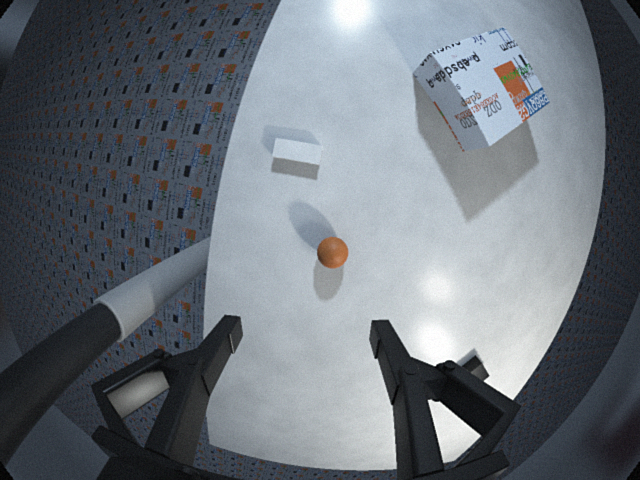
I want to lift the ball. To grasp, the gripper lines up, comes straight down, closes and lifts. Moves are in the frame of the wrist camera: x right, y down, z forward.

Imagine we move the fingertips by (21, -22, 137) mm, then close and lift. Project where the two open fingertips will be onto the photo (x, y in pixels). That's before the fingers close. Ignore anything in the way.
(303, 258) and (363, 259)

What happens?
The fingers miss it, and close on air.

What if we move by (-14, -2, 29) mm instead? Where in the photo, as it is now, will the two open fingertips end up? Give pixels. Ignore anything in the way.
(234, 304) and (336, 309)

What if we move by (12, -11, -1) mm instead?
(265, 305) and (397, 306)

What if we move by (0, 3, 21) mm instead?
(253, 318) and (362, 321)

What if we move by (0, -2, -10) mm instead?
(235, 328) and (374, 332)
